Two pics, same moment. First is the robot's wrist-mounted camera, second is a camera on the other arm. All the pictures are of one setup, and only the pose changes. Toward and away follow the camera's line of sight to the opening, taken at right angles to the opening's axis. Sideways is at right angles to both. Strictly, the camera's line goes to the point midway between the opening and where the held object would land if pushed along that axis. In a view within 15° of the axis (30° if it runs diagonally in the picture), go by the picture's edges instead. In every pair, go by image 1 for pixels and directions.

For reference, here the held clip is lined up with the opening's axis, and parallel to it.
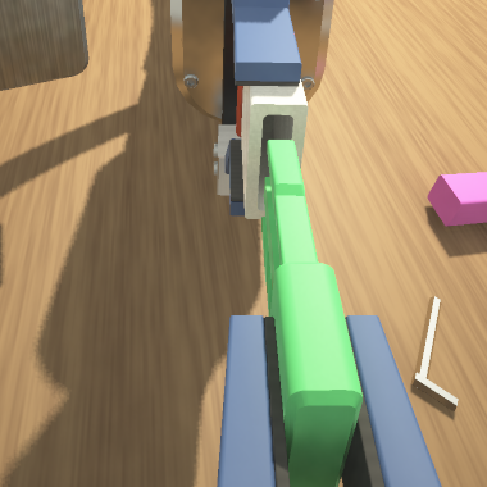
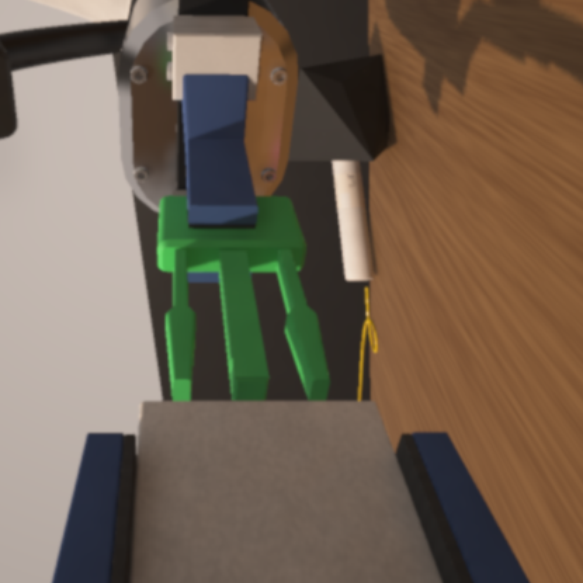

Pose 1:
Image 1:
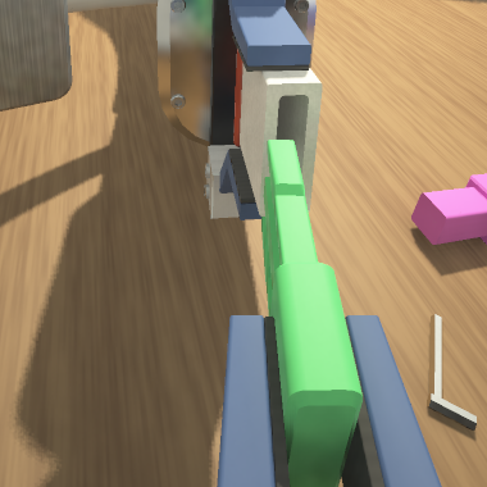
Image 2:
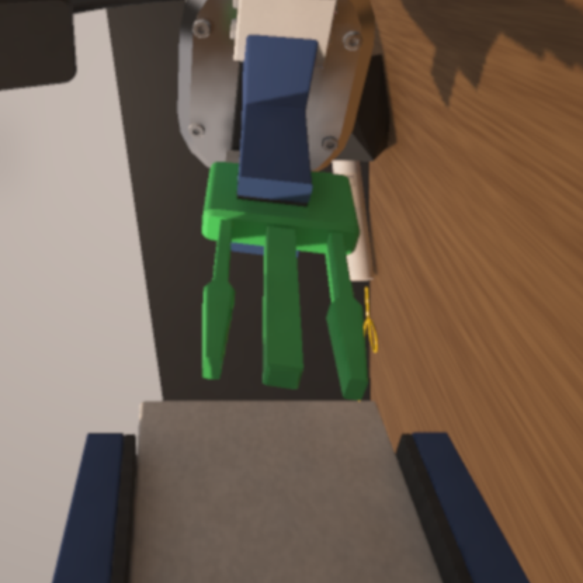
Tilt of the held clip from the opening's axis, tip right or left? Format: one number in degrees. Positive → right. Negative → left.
9

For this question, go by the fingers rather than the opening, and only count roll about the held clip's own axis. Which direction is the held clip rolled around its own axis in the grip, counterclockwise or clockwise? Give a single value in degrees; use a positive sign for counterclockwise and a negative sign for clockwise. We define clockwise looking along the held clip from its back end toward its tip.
0

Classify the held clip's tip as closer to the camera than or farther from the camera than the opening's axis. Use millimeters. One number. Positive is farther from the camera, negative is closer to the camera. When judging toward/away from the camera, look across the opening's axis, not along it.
3
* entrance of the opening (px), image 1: (289, 152)

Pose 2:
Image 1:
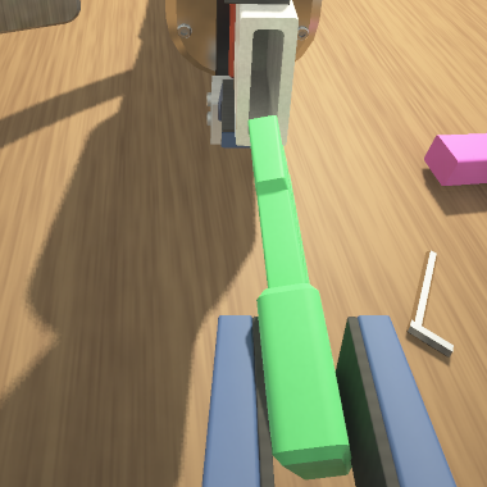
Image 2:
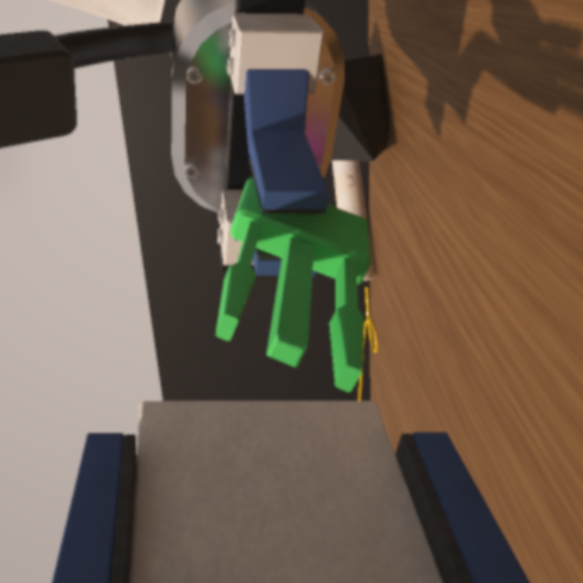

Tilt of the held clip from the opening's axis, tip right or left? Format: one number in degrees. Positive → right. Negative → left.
-1

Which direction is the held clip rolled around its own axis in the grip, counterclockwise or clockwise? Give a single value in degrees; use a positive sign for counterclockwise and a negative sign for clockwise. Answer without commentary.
13

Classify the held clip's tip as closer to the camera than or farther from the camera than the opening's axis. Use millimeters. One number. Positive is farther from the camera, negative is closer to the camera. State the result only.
7
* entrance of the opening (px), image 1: (265, 86)
